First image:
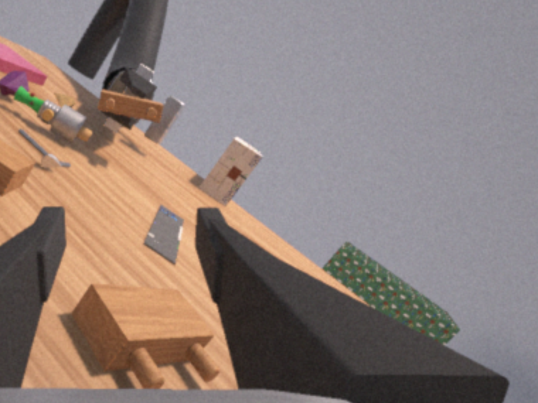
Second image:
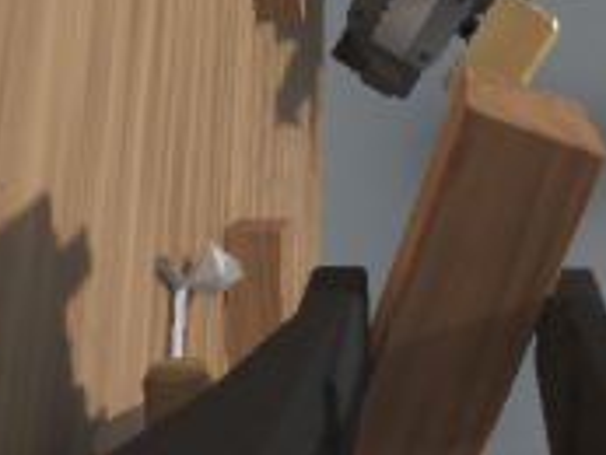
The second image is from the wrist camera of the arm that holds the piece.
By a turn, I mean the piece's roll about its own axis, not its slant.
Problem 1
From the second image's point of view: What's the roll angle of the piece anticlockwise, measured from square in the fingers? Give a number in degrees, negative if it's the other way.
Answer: -19
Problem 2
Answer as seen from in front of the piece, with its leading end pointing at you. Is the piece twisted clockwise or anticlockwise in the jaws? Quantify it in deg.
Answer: Anticlockwise, 19°
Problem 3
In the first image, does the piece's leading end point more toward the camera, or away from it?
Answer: Toward
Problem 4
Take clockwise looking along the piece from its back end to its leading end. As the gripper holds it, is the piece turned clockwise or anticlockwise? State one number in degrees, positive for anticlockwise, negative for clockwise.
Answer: -19
